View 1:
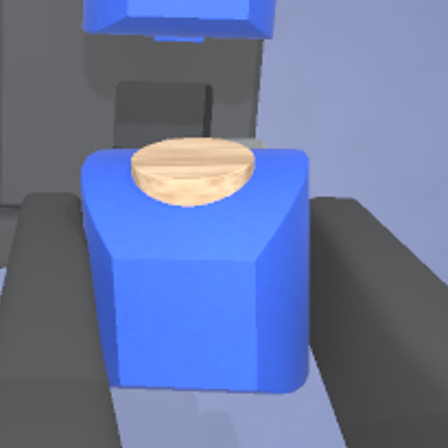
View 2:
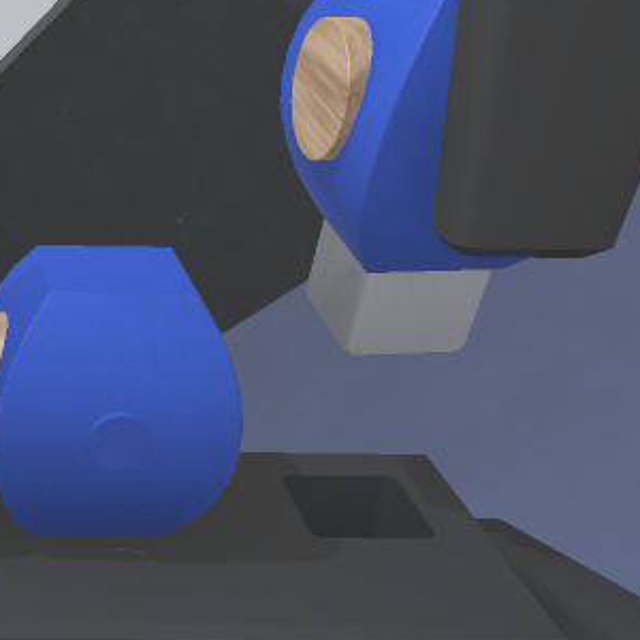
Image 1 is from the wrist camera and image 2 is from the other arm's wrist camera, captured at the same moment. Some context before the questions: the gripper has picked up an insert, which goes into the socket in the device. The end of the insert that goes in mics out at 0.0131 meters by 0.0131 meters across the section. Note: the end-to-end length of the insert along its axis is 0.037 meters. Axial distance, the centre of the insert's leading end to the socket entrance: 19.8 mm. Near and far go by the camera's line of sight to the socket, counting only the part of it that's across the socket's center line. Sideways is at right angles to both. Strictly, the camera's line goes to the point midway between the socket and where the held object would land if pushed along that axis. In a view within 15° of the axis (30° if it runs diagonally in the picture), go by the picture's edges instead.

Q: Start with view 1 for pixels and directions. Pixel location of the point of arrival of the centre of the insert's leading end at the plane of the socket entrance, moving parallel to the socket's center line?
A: [201, 133]
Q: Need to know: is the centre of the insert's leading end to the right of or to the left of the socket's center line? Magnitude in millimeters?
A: right, 5.1 mm
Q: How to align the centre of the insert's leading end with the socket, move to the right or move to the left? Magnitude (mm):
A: left, 5.1 mm
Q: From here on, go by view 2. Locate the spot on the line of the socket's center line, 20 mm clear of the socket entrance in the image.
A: [393, 339]
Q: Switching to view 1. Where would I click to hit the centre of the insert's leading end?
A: [214, 186]
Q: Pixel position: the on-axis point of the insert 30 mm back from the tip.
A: [192, 292]
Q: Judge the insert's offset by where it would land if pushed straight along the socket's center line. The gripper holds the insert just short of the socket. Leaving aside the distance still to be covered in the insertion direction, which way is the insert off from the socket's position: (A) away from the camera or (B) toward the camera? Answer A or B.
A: A
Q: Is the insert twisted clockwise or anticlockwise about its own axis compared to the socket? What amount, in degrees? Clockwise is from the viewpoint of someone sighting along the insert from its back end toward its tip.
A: anticlockwise, 6°
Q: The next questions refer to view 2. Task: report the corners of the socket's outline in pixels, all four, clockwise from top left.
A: [279, 474], [395, 476], [438, 538], [312, 537]
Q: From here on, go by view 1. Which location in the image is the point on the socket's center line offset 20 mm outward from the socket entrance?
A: [171, 180]
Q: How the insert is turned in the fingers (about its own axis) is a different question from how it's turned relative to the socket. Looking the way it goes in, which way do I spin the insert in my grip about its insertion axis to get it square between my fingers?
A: Clockwise
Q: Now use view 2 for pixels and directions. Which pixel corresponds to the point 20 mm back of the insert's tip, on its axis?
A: [435, 144]
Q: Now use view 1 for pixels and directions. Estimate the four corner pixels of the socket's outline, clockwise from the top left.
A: [116, 80], [214, 83], [207, 174], [111, 171]
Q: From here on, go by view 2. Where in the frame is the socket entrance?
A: [355, 505]
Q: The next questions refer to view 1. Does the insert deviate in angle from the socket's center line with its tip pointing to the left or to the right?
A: right
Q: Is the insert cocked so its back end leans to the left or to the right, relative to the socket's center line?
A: left
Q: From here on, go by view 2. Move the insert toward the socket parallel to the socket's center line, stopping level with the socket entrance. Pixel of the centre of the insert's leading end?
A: [346, 481]
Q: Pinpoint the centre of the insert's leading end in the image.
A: [381, 321]
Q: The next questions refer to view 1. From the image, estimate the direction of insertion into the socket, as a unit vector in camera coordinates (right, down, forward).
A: [0.03, -0.35, 0.94]
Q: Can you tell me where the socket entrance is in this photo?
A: [162, 128]
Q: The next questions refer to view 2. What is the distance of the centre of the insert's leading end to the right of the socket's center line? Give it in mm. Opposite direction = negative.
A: -1.6
